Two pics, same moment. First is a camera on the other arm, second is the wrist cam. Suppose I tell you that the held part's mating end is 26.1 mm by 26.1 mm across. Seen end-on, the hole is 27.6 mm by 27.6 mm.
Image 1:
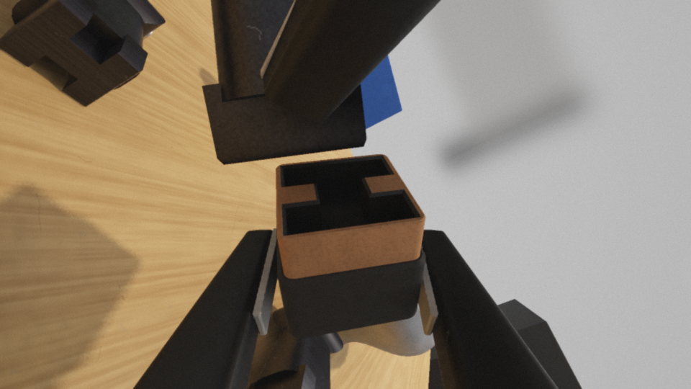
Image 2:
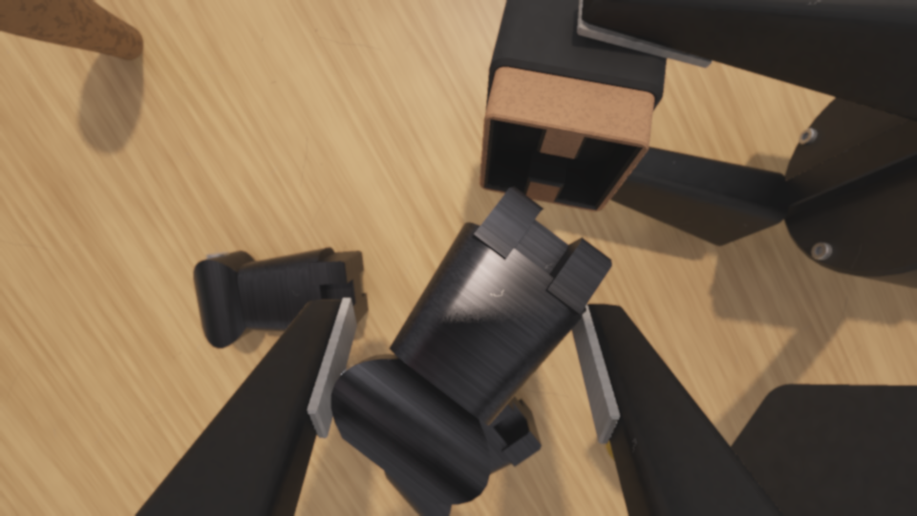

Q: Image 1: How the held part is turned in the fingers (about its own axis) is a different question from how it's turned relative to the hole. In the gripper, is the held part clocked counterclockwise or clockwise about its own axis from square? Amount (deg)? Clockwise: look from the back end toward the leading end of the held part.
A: Clockwise, 8 degrees

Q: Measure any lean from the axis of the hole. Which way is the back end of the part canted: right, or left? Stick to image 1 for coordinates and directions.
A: It's canted left.

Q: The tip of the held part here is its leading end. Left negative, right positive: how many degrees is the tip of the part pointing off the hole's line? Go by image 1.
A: 4°

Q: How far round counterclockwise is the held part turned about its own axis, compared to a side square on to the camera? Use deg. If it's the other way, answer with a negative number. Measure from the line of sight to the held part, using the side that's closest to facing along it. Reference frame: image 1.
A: -8

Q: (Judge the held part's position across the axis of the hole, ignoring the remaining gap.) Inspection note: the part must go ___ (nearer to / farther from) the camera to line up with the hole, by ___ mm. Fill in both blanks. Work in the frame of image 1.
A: Farther from, 3.0 mm

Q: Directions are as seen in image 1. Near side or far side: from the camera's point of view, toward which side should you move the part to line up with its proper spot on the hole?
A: Far side

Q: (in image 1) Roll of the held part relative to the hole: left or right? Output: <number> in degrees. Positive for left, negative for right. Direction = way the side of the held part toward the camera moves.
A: +9

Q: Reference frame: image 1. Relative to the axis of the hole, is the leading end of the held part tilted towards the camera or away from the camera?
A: Towards

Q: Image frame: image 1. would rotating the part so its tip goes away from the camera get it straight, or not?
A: yes
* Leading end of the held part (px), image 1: (302, 151)
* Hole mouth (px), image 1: (341, 188)
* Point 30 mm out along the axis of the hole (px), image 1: (338, 56)
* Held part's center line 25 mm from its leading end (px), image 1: (283, 24)
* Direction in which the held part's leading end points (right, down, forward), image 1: [0.13, 0.97, 0.20]
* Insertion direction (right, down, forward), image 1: [0.02, 0.82, 0.57]
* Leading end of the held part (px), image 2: (544, 236)
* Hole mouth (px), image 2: (550, 171)
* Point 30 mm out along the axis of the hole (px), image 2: (526, 300)
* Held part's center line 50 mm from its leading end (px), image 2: (412, 419)
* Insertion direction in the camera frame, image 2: [0.22, -0.93, 0.29]
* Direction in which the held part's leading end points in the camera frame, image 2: [0.59, -0.78, 0.20]
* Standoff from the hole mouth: 12.0 mm
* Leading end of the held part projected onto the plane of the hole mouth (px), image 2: (552, 190)
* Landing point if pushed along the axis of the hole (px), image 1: (307, 197)
